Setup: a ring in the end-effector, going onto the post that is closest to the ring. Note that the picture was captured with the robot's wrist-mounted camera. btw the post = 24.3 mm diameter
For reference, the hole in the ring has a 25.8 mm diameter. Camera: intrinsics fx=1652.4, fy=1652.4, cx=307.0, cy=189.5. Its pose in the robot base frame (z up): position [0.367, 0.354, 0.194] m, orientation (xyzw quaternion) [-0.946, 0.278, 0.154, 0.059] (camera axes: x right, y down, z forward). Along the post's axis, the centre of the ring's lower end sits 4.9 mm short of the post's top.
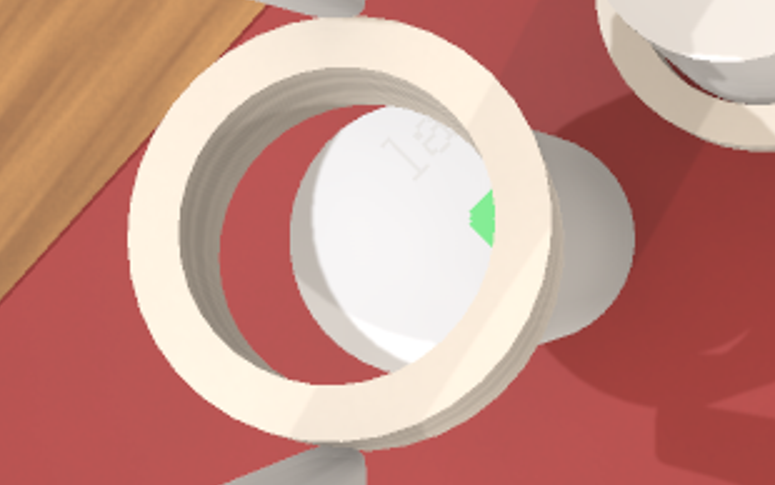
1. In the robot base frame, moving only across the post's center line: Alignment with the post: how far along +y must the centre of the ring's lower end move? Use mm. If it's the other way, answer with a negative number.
-1.2
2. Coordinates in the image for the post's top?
(418, 238)
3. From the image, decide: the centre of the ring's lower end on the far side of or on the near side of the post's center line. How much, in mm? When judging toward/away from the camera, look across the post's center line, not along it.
Far side, 3.7 mm
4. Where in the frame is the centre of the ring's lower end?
(362, 248)
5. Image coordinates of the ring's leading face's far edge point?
(172, 248)
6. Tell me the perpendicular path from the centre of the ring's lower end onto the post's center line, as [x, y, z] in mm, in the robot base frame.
[3.6, -1.2, 0.0]
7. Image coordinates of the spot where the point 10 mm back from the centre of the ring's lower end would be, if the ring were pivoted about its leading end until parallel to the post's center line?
(326, 249)
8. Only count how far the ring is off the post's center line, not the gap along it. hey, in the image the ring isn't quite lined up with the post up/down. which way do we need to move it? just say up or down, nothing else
up
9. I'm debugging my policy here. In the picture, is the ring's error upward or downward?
Downward
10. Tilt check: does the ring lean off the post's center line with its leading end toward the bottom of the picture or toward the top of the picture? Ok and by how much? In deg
Down, 11°
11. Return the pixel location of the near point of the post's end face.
(555, 236)
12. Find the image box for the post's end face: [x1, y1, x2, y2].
[290, 102, 554, 375]
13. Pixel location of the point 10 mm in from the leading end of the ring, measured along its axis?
(337, 226)
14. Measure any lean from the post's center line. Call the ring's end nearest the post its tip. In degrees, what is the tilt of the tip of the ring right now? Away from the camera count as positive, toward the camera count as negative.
+5°
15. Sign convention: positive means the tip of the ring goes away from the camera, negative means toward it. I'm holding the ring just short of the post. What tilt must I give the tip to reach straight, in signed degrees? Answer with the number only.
-5
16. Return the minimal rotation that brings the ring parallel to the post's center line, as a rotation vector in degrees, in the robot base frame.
[6, -10, 0]
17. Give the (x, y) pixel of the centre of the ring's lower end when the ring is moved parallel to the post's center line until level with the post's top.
(378, 248)
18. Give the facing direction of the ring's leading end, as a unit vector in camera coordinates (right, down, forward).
[0.23, 0.21, 0.95]
